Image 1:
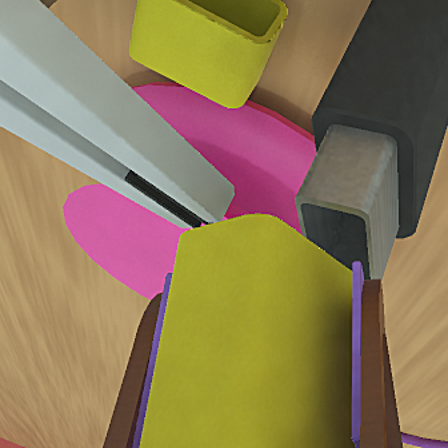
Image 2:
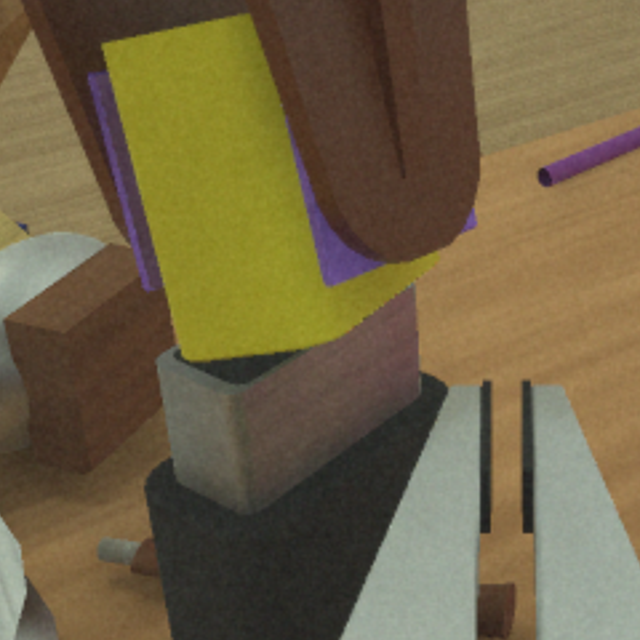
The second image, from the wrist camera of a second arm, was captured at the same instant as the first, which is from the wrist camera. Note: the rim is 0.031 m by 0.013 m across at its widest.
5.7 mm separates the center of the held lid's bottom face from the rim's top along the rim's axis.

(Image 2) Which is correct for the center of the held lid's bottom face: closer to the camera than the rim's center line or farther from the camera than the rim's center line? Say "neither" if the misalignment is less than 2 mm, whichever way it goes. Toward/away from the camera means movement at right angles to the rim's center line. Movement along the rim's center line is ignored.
Closer

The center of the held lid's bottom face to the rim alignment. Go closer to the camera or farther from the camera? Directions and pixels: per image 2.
Farther

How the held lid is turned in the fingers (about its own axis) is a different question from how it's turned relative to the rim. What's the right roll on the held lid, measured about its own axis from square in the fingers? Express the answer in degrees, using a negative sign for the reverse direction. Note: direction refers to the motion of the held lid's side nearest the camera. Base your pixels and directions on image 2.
22

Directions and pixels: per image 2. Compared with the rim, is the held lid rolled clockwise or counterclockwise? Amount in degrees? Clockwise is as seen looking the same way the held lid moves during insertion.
Counterclockwise, 22 degrees

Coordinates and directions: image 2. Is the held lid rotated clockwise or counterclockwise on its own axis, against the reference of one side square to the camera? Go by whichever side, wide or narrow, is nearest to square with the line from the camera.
Clockwise

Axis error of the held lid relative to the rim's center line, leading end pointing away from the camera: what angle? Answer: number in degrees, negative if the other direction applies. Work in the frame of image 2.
-18

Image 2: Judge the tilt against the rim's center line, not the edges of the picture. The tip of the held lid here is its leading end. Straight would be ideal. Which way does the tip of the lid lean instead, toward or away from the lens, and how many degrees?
Toward the lens, 18°

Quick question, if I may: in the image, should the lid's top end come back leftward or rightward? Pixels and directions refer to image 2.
It should come back 7° rightward.

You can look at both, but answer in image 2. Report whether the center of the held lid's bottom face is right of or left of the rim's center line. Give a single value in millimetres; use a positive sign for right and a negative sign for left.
3.4

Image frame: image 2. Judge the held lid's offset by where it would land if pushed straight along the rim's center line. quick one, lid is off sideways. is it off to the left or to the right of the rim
to the right
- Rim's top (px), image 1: [338, 252]
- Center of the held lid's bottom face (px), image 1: [280, 261]
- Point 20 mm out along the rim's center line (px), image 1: [293, 366]
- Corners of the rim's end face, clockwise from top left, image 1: [293, 193], [369, 211], [376, 302], [313, 285]
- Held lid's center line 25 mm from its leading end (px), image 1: [266, 430]
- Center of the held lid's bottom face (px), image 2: [321, 306]
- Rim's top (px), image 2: [291, 318]
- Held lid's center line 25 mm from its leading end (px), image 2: [267, 75]
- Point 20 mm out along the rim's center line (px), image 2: [273, 157]
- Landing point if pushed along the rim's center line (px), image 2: [326, 351]
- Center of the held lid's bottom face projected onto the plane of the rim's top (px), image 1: [293, 232]

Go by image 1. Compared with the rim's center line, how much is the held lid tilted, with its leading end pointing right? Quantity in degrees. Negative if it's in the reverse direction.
-20

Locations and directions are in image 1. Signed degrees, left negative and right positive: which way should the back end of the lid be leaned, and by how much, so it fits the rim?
-20°
